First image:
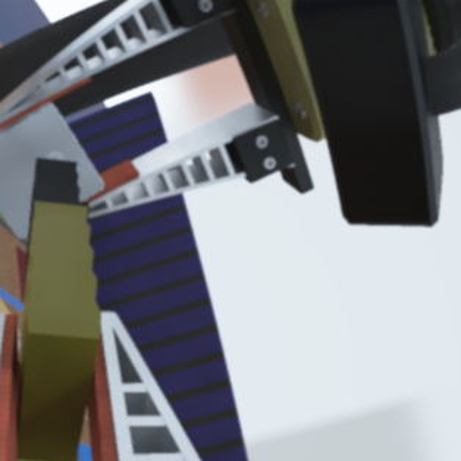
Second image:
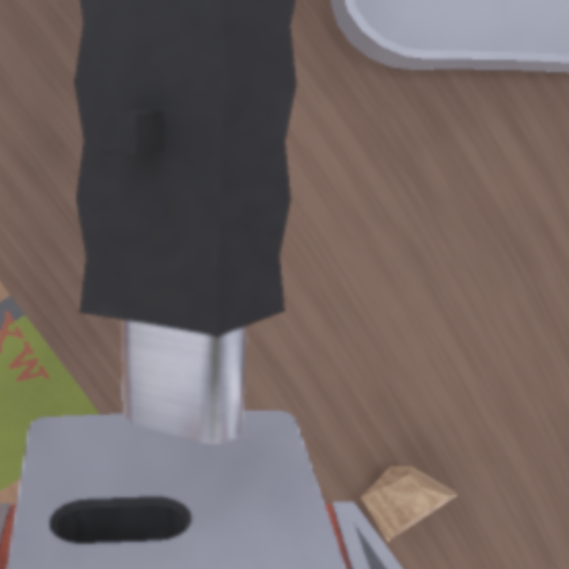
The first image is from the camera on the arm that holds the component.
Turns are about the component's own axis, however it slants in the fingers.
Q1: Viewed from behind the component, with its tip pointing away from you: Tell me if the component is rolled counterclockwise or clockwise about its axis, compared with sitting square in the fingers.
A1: Clockwise
